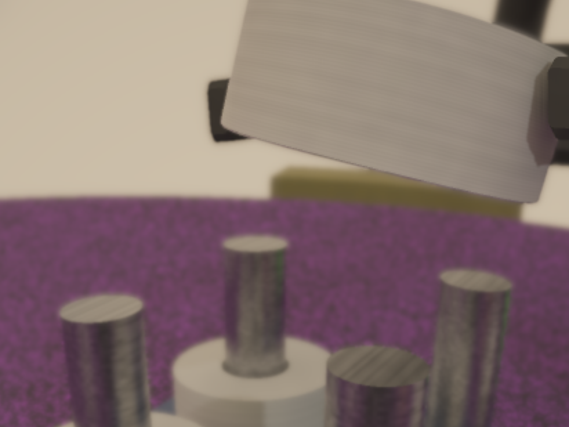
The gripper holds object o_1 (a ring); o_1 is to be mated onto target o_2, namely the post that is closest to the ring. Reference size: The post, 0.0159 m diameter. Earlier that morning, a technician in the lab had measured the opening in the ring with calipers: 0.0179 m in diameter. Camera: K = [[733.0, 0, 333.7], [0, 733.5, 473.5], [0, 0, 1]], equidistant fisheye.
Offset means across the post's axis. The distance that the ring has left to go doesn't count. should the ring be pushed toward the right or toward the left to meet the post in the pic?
toward the right

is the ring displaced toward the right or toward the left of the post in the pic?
toward the left

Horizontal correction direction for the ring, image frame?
right

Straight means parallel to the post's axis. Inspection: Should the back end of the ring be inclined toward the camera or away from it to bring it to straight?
The back end should be inclined 2.0° toward the camera.

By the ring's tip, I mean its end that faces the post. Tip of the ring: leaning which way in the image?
Left

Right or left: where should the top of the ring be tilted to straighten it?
left

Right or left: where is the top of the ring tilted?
right

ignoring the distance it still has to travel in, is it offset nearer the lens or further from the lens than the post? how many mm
nearer the lens, 3.2 mm

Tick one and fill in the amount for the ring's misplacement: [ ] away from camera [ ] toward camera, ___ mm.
Toward camera, 3.2 mm
